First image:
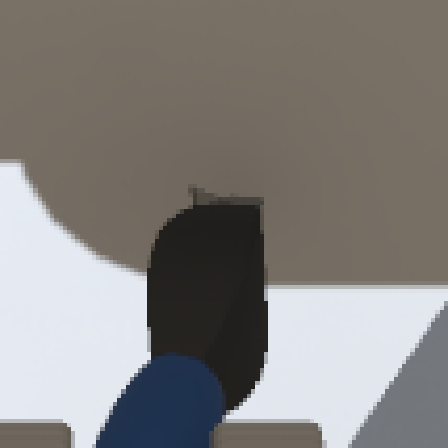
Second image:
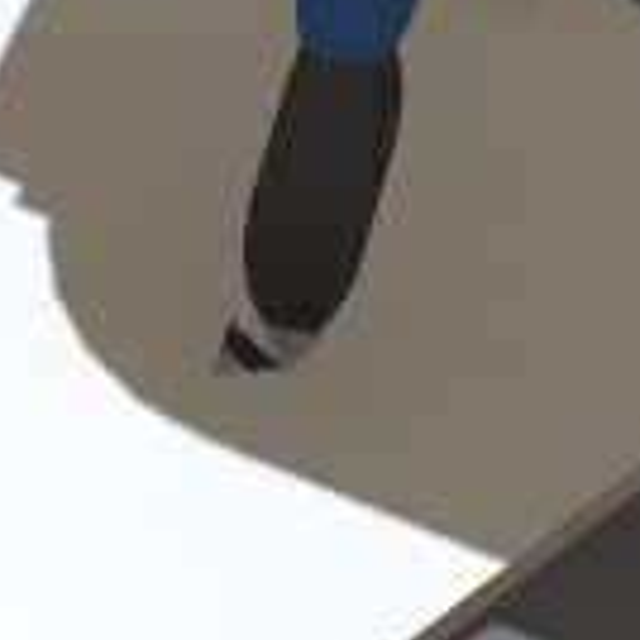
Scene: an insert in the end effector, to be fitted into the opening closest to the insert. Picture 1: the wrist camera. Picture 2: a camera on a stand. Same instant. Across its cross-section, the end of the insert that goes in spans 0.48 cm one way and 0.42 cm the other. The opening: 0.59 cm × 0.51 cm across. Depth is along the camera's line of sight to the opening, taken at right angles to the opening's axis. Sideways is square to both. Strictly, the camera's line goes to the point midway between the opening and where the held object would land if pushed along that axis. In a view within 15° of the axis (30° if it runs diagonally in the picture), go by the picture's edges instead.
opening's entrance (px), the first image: (210, 210)
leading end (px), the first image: (245, 203)
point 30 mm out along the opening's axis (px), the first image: (222, 399)
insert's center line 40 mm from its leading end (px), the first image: (168, 424)
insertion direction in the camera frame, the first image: [0.00, -0.49, 0.87]
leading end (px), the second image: (288, 356)
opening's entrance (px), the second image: (242, 354)
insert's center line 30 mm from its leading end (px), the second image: (339, 84)
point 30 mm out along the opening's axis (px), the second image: (359, 133)
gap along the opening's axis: 0.6 mm
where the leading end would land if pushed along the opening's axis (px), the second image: (285, 360)
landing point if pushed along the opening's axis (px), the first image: (244, 200)

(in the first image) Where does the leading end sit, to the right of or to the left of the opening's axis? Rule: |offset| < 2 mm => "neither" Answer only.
right

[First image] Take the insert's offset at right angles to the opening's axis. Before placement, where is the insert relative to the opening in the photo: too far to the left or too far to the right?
It's too far to the right.

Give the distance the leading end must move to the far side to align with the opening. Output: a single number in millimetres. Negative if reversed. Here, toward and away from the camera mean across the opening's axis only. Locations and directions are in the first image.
0.9

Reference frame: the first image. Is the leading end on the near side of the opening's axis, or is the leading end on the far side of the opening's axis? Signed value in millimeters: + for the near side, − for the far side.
0.9

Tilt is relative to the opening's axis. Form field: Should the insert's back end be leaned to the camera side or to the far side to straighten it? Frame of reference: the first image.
The back end should be leaned 7° to the far side.

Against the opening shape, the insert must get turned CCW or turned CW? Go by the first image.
CW

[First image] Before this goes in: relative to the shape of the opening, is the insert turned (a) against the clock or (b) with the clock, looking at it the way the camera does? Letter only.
a

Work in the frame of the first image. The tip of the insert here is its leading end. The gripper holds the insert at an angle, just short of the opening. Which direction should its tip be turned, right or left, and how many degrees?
Left, 12 degrees

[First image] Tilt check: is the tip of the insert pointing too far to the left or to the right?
right
